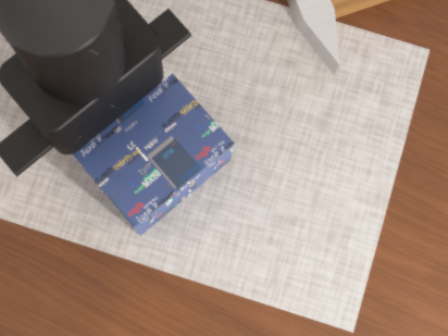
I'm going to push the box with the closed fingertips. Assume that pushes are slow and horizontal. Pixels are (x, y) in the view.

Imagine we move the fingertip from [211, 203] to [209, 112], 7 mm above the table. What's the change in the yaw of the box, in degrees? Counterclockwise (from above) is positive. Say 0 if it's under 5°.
35
